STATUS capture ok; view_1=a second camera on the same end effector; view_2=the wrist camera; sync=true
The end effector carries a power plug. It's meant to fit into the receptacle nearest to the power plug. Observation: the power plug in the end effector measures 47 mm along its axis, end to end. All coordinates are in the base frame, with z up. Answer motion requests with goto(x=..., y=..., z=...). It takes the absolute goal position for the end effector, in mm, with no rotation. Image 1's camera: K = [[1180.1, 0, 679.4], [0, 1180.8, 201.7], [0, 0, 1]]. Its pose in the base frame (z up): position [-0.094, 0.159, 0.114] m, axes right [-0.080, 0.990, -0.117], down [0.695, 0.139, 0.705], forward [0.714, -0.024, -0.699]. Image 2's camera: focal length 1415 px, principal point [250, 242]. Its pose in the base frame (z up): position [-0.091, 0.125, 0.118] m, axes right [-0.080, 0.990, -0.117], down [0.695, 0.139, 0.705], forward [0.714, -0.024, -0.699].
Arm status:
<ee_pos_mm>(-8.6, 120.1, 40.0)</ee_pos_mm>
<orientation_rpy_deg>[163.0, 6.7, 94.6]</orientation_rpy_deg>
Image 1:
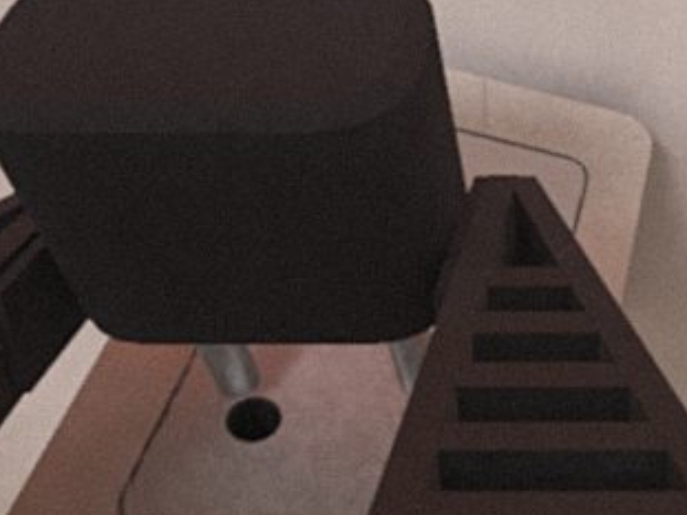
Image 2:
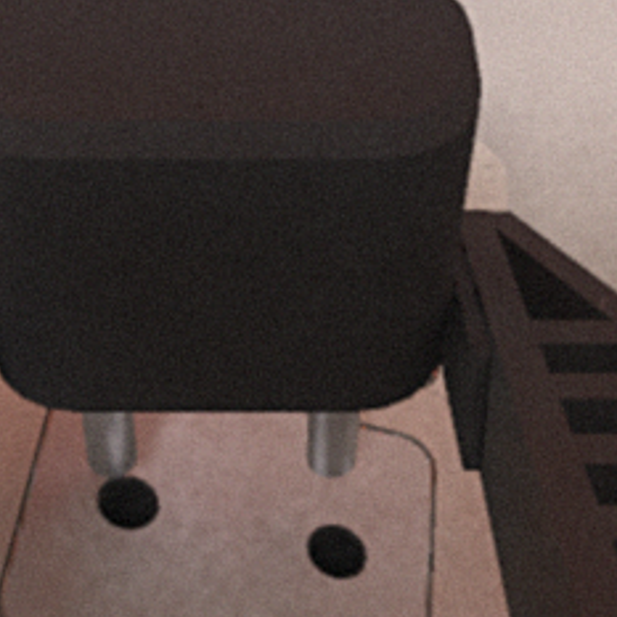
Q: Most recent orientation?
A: [163.0, 6.7, 94.6]
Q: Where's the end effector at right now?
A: (-8.6, 120.1, 40.0)
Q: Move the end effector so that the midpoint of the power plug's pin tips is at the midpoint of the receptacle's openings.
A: goto(x=-3.7, y=121.9, z=43.4)
